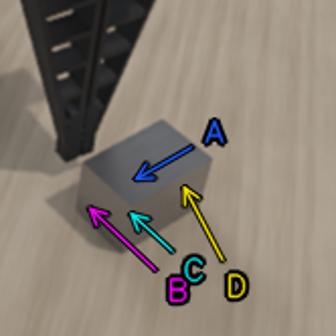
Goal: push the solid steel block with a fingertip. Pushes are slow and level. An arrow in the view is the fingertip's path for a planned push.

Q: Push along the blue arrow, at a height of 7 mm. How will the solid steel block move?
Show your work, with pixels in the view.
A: The push goes from (191, 147) to (136, 178).
In the view, it goes mostly left.
The center of mass is at (142, 185). Projected to the push's height, it's at (139, 198).
The push's line passes above the center of mass.
Pushing left, above the center of mass, turns it counterclockwise.
Answer: It slides, and turns counterclockwise by about 20° (seen from above).
